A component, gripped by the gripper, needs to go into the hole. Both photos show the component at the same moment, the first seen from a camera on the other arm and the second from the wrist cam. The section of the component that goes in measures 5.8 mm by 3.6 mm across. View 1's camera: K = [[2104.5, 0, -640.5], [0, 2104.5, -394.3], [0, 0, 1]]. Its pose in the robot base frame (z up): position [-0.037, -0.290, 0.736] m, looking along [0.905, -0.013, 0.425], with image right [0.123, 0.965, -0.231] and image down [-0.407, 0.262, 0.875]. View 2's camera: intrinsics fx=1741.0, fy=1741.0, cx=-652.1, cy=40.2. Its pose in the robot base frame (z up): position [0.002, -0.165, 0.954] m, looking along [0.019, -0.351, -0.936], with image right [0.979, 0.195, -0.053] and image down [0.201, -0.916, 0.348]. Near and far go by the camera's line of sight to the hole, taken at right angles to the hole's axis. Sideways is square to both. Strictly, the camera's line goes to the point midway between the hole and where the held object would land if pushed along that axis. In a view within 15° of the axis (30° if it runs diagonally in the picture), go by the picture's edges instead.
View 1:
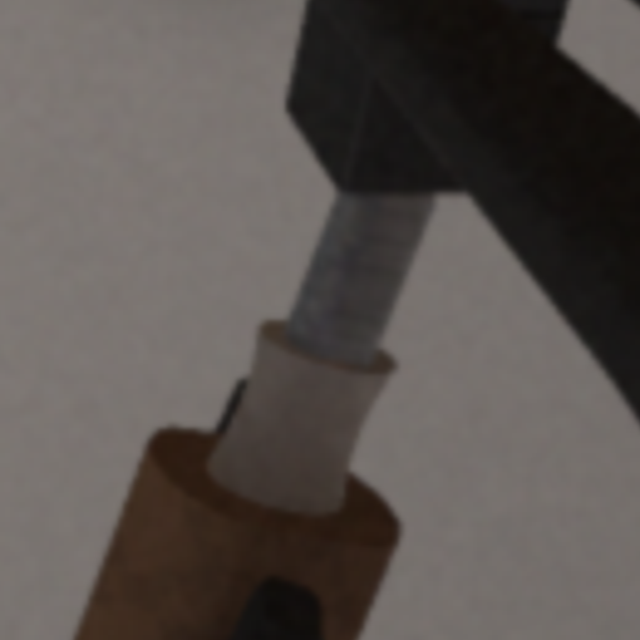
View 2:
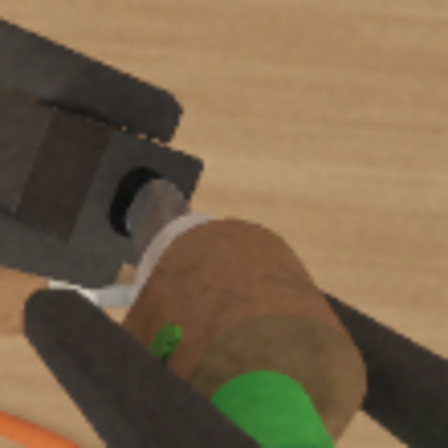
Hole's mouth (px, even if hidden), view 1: (398, 147)
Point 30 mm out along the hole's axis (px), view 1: (315, 497)

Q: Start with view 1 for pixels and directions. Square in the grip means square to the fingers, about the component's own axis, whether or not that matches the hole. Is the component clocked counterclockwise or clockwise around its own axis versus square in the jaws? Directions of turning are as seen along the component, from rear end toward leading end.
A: Clockwise
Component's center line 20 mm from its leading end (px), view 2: (197, 302)

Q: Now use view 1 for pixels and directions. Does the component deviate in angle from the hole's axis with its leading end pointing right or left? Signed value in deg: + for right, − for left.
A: 7

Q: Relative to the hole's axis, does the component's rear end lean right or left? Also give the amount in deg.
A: 7 degrees left

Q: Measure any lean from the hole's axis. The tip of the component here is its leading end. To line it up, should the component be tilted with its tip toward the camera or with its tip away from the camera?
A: Tilt it 16° with its tip toward the camera.

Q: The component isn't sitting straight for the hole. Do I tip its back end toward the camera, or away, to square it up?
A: Away
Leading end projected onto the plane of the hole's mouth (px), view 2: (138, 201)
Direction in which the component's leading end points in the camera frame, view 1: [0.23, -0.95, -0.23]
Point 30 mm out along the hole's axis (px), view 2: (320, 287)
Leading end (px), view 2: (152, 207)
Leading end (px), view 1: (392, 183)
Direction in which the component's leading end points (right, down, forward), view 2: [0.25, -0.28, 0.93]
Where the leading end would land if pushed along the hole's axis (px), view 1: (400, 146)
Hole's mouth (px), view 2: (137, 202)

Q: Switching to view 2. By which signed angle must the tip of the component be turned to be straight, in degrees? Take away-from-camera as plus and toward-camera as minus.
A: -9°
